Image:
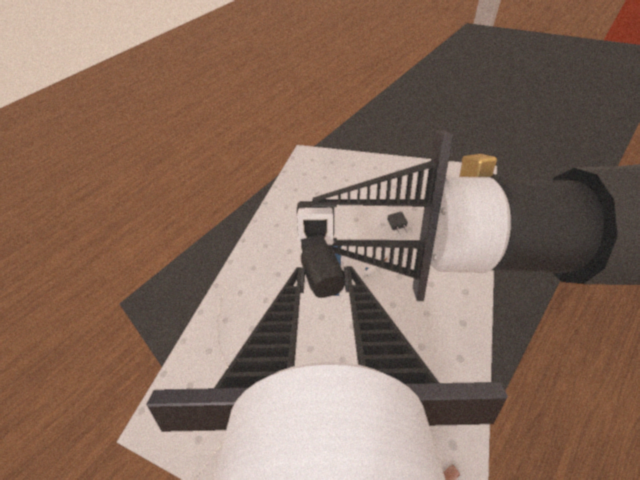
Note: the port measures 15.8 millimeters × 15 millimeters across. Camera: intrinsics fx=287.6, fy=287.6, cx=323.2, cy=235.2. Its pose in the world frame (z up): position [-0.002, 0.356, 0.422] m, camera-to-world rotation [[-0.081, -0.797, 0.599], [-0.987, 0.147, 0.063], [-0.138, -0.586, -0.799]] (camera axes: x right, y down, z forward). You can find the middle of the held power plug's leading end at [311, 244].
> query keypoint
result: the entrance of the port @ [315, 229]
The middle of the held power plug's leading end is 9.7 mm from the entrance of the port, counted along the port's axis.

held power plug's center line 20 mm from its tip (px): [320, 265]
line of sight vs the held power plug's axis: 44.8°
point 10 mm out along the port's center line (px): [315, 236]
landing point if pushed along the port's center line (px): [312, 237]
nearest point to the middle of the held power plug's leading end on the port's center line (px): [315, 236]
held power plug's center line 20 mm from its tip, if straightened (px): [311, 260]
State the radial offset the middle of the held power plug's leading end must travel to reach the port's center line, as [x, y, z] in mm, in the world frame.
[2.5, -3.4, 5.1]
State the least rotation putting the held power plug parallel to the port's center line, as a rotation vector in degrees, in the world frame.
[-7, 16, -13]
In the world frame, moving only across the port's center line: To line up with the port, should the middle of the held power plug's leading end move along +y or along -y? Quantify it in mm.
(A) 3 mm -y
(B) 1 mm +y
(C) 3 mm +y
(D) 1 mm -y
A
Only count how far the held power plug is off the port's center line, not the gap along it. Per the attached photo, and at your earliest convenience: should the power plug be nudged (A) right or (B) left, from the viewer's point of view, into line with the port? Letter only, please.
A
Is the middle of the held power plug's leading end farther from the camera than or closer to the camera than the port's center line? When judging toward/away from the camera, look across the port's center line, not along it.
farther
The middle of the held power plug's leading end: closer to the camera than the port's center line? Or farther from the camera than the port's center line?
farther
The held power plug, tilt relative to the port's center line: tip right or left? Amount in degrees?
17.7° left
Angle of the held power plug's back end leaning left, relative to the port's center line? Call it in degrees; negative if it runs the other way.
-17.7
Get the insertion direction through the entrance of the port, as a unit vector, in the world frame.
[0.90, 0.00, -0.44]
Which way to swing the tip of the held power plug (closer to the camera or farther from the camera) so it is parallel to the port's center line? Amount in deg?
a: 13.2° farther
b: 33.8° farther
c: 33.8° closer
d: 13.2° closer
a
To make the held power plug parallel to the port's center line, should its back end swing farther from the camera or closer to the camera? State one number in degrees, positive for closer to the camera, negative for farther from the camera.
13.2
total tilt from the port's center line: 21.9°
